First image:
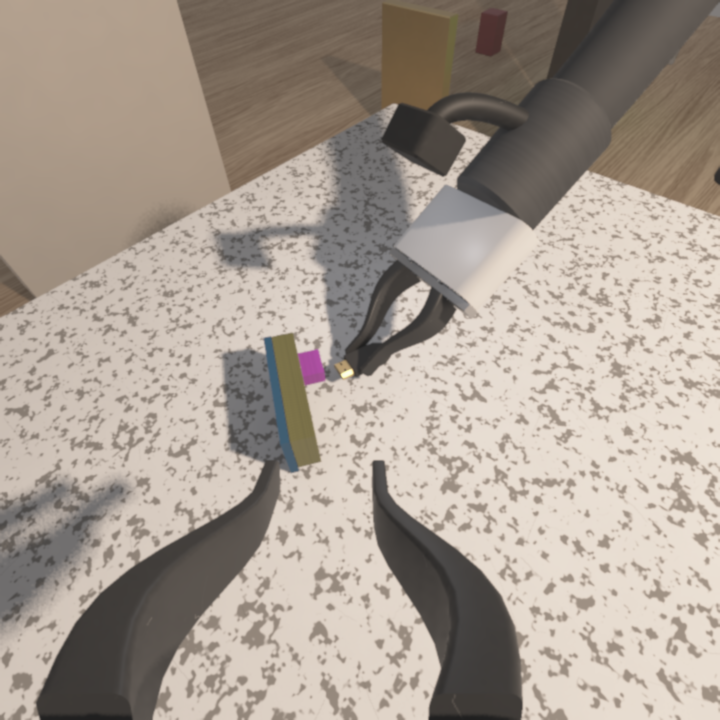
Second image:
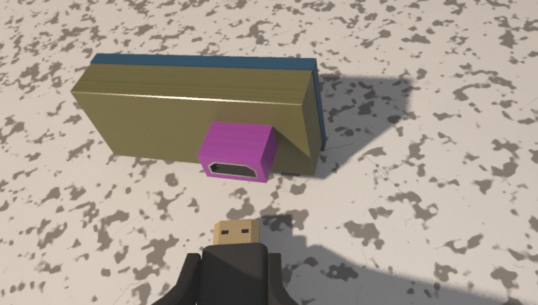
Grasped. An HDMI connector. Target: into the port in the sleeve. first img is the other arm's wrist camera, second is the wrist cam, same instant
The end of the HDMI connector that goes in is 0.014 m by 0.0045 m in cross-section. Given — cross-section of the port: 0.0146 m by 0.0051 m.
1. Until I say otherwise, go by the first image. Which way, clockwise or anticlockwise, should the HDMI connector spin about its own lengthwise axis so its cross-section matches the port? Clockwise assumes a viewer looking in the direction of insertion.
Anticlockwise

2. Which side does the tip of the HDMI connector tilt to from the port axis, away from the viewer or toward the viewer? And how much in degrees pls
9° toward

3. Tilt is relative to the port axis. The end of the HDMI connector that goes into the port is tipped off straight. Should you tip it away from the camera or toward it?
away

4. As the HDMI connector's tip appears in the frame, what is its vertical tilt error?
Tip tilted down

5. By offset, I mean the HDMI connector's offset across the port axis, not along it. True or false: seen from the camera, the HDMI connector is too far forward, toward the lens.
False

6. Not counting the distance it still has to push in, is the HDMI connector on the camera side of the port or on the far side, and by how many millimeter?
On the far side, 11.7 mm.

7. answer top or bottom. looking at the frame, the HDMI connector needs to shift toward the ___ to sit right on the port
top

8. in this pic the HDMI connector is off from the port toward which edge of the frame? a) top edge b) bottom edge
b

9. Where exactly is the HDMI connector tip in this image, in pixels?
(338, 371)

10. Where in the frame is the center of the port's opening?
(322, 364)

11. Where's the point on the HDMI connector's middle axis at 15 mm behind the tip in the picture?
(356, 363)

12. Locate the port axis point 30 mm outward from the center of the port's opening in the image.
(365, 355)

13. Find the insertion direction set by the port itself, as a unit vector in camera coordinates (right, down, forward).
[-0.97, 0.21, -0.13]

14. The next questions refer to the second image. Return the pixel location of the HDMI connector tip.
(236, 223)

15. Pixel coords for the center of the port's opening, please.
(232, 169)

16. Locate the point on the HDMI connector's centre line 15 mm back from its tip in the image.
(234, 268)

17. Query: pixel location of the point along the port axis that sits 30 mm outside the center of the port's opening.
(198, 260)

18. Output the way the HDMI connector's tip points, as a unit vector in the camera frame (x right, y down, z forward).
[0.00, -0.77, 0.64]

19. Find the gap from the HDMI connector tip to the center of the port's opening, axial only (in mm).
10.5

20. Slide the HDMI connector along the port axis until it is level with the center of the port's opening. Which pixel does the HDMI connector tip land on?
(246, 195)

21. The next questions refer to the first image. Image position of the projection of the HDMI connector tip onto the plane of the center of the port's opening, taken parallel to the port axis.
(323, 374)

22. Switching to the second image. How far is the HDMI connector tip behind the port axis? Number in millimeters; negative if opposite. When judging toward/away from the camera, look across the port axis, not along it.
11.8

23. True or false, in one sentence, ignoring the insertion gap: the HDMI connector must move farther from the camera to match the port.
False, it must not move farther from the camera.
